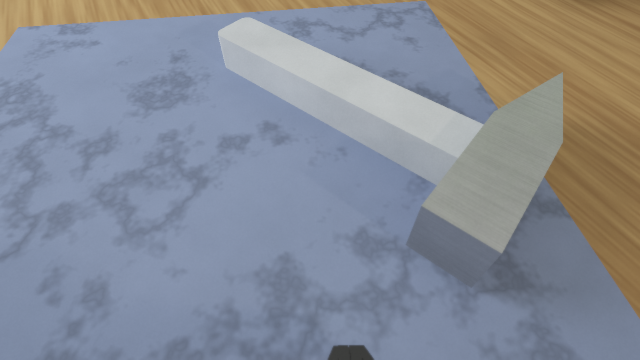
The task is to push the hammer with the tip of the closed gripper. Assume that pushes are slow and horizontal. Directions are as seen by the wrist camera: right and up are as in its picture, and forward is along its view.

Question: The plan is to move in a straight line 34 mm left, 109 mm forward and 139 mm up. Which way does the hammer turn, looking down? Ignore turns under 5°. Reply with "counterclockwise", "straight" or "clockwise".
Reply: clockwise

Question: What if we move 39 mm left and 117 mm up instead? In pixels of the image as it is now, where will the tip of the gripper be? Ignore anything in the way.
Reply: (230, 4)

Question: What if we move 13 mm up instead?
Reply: (348, 318)
